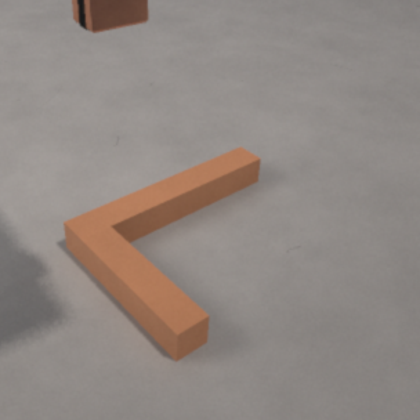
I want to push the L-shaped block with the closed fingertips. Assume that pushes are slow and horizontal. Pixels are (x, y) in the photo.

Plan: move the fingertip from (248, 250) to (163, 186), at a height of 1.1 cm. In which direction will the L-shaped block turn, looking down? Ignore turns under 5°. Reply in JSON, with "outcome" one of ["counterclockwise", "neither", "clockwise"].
{"outcome": "counterclockwise"}
